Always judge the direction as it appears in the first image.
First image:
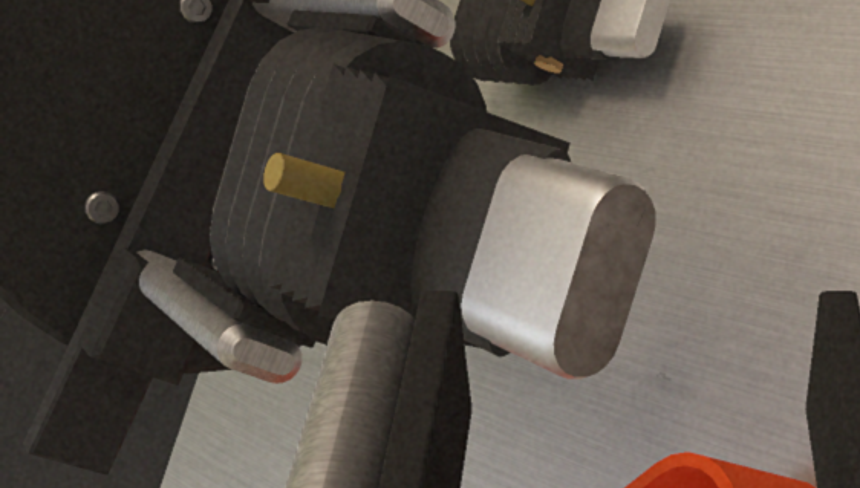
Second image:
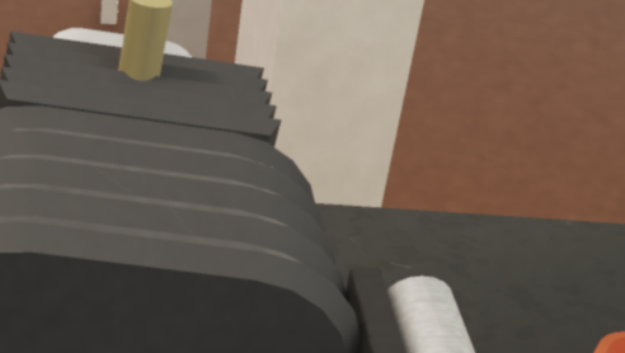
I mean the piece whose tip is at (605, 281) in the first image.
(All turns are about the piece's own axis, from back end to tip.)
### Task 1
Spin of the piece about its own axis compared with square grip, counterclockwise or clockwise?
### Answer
counterclockwise

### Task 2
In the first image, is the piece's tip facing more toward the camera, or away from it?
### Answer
toward

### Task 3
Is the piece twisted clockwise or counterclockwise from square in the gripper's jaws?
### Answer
counterclockwise

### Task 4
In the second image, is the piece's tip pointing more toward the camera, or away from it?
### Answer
away
